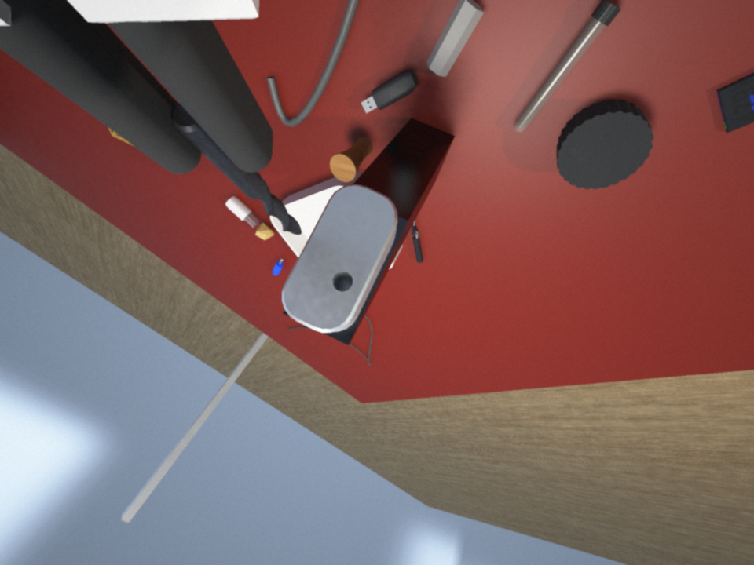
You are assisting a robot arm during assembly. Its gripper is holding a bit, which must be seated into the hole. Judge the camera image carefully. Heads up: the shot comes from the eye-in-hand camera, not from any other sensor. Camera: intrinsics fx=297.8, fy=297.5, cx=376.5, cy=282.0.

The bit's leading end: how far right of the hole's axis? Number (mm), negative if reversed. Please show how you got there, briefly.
Leading end at (294, 230), hole at (342, 281)
Gap along the axis ≈ 0.1 mm
Pushed straight in, it lands at (294, 230)
Its miss has a component of 49.7 px left
Scale that way ≈ 2.34 px/mm
Offset = 49.7 / 2.34 = 21.2 mm
So: -21.2
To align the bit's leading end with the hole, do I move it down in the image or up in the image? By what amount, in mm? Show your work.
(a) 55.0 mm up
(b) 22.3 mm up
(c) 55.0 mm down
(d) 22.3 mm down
Leading end at (294, 230), hole at (342, 281)
Gap along the axis ≈ 0.1 mm
Pushed straight in, it lands at (294, 230)
Its miss has a component of 51.0 px up in the image
Scale that way ≈ 2.29 px/mm
Offset = 51.0 / 2.29 = 22.3 mm
So: d
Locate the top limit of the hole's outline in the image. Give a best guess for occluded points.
(342, 271)
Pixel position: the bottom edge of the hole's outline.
(342, 291)
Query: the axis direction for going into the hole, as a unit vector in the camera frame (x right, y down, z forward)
[0.01, 0.14, 0.99]
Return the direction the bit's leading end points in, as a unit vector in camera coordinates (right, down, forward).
[0.01, 0.14, 0.99]
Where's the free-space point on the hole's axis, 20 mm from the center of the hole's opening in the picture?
(335, 273)
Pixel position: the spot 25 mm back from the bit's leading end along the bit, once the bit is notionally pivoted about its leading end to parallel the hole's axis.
(273, 207)
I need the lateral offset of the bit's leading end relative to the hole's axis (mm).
30.8
